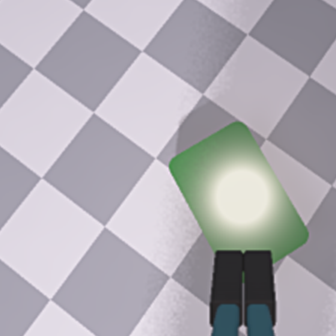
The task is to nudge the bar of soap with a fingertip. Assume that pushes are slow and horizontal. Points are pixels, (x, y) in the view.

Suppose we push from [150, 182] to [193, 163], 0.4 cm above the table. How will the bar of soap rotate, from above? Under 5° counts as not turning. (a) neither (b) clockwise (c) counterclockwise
b
